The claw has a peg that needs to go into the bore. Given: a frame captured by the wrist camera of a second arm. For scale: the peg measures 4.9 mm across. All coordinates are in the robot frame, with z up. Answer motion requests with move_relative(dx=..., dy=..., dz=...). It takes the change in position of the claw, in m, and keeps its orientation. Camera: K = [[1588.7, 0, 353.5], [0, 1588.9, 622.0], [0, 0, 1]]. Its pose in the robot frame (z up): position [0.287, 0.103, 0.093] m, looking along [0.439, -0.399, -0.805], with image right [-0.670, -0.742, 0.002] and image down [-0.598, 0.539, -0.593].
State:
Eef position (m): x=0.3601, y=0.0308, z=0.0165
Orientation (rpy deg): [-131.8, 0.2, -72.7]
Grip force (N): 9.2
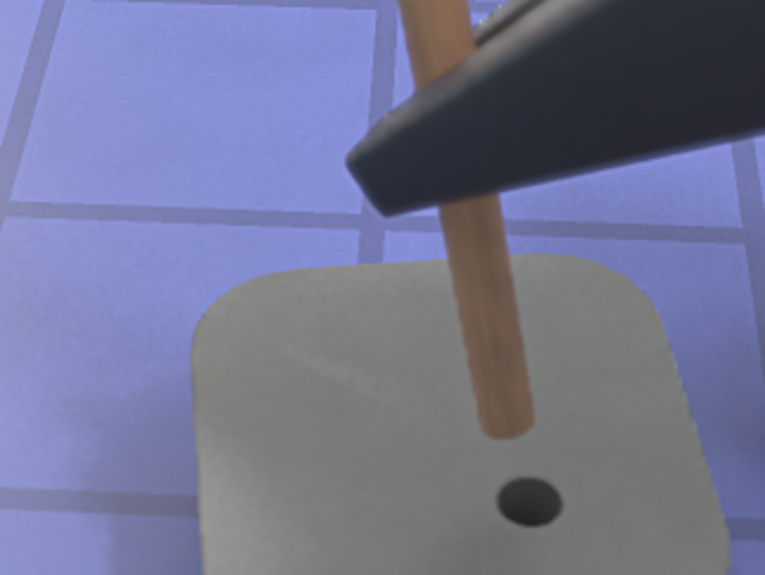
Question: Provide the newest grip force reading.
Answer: 9.2 N
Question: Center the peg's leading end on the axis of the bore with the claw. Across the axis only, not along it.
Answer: move_relative(dx=-0.0029, dy=-0.0010, dz=0.0000)
